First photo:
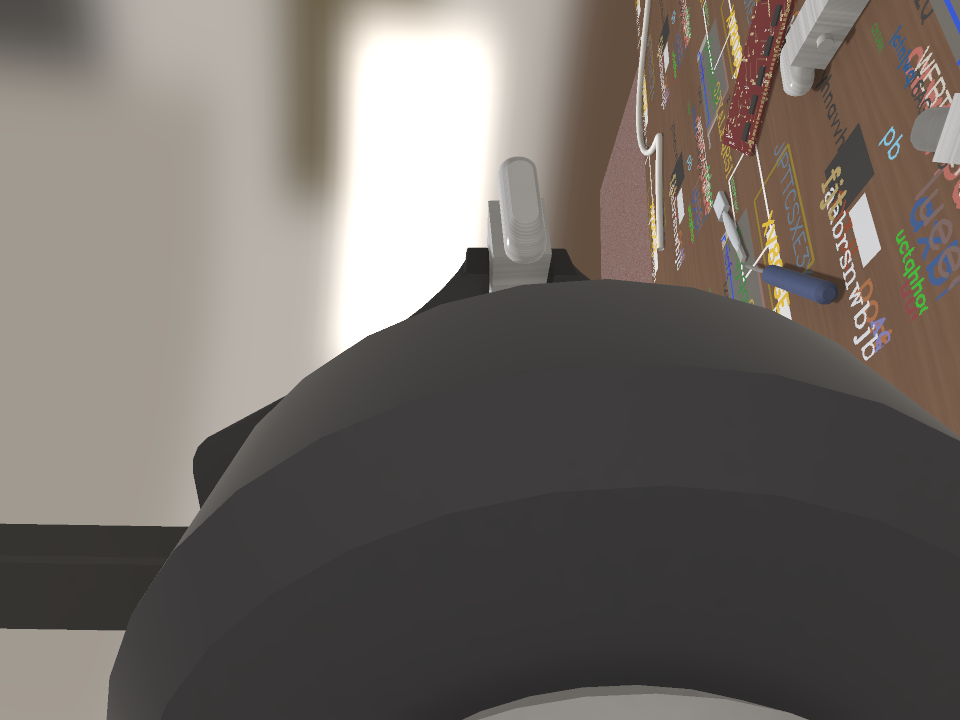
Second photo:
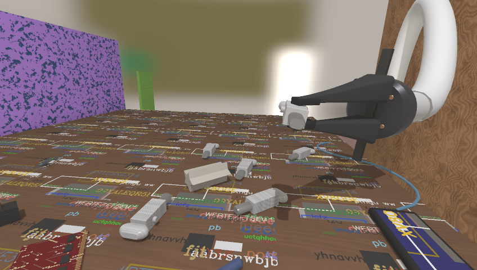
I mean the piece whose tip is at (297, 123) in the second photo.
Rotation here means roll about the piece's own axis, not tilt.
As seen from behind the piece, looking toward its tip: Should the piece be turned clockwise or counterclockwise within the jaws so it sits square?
clockwise
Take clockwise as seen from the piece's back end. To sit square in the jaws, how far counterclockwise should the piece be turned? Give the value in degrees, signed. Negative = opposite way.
-5.0
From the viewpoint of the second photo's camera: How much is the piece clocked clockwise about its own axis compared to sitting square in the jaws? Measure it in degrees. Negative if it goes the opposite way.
5.0
